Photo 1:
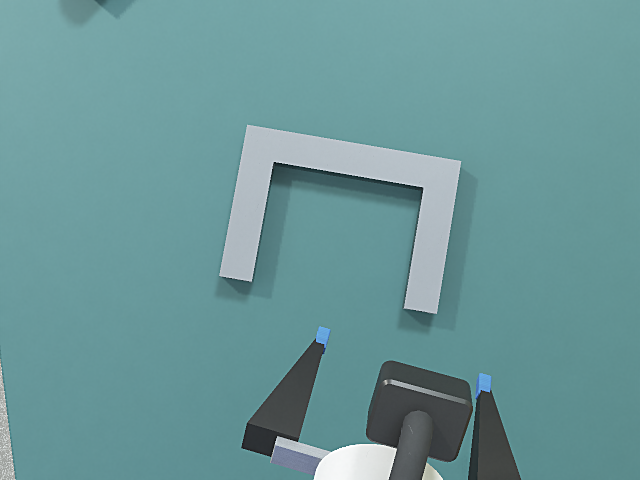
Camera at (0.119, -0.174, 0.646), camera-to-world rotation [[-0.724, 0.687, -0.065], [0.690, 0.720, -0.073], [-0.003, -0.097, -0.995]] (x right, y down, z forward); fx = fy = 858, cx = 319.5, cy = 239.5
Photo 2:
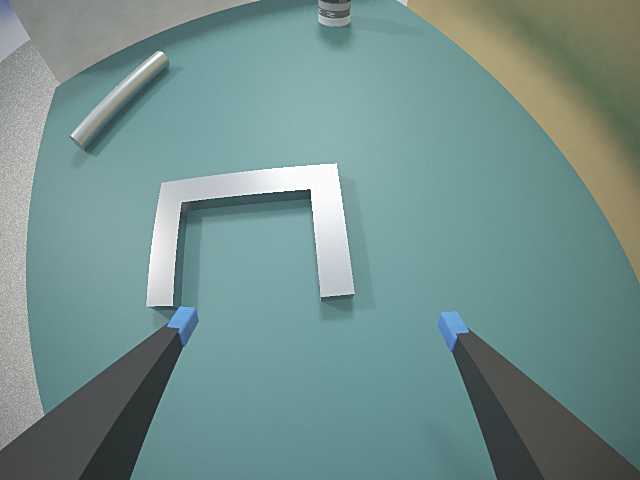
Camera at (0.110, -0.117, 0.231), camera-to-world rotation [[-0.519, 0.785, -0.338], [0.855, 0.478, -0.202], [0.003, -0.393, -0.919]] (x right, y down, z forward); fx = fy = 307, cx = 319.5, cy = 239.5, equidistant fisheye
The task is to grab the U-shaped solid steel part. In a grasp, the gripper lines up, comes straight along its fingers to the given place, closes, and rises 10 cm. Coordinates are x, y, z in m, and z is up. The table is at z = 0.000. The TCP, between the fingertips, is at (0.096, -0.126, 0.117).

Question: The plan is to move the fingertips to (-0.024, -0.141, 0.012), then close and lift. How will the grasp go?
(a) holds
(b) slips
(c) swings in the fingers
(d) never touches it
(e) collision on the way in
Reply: e

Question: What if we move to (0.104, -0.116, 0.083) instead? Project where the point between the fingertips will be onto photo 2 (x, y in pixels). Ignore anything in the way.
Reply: (327, 355)

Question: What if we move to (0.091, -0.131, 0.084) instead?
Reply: (314, 316)

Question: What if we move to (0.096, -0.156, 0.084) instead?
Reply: (265, 298)

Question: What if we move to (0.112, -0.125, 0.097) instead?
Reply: (302, 358)
